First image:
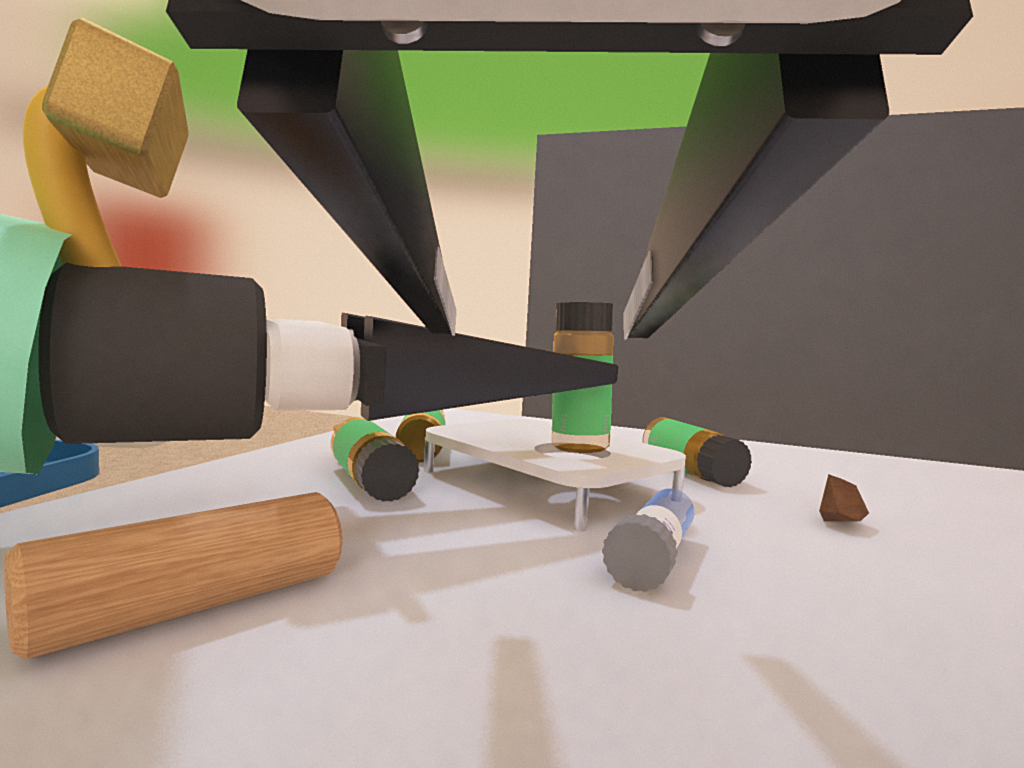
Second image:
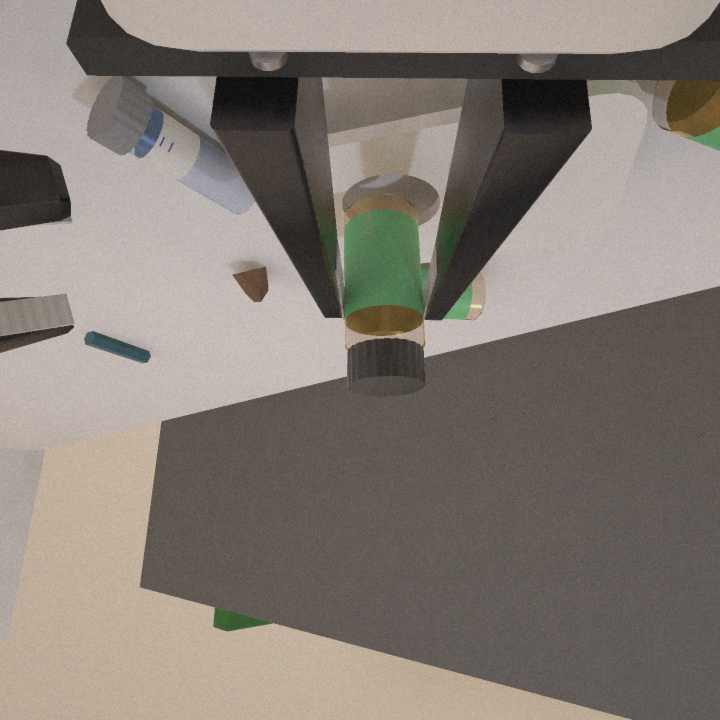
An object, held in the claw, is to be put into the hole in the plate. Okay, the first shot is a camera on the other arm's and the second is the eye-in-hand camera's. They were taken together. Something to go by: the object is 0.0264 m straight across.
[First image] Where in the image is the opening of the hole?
(572, 450)

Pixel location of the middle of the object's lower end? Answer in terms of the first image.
(580, 448)

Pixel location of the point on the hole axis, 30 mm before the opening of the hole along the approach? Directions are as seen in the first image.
(576, 385)

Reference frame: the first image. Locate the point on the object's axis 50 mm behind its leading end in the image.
(583, 337)

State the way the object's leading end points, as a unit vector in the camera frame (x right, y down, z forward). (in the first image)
[-0.02, 1.00, 0.09]

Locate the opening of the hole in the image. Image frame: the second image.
(390, 205)

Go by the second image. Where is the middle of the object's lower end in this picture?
(380, 212)

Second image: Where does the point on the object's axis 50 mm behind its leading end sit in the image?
(384, 342)

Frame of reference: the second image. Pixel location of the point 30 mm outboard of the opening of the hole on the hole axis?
(391, 281)

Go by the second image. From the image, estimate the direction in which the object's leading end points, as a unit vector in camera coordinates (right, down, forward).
[-0.02, -0.95, 0.31]

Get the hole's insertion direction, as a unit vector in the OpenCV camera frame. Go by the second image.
[0.02, -0.96, 0.29]

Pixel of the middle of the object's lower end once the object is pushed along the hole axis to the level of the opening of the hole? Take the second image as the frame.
(380, 208)

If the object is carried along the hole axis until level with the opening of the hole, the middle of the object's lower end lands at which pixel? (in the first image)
(580, 452)

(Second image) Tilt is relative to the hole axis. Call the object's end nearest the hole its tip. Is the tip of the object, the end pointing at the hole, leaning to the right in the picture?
No

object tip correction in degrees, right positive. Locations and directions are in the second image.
2

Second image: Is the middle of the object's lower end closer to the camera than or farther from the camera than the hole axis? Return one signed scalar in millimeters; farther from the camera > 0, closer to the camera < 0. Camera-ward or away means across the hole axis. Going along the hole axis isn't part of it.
+1.8

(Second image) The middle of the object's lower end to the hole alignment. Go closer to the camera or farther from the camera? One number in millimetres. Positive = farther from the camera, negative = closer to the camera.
-1.8

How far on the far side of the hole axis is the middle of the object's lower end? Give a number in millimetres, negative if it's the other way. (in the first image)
-2.0
